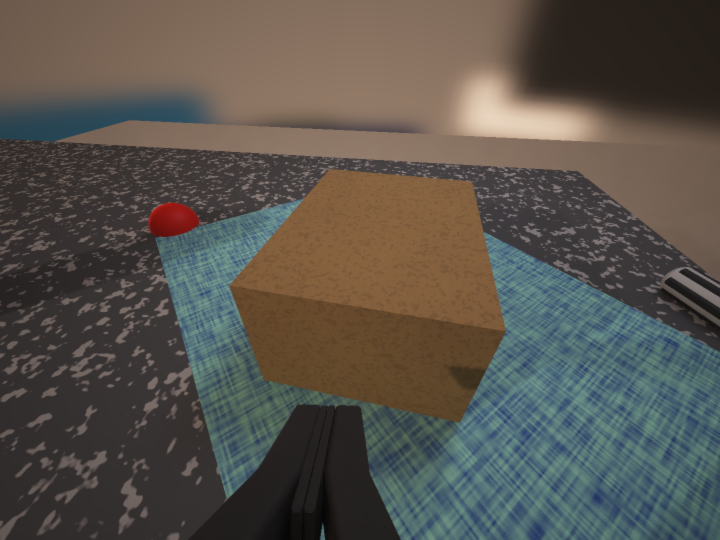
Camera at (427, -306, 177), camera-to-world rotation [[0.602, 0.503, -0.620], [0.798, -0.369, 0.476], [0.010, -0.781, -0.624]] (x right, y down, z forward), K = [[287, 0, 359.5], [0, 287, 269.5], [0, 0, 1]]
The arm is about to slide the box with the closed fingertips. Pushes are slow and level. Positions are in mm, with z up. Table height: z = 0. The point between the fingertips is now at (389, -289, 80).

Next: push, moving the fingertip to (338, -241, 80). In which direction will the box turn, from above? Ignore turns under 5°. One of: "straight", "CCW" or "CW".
straight
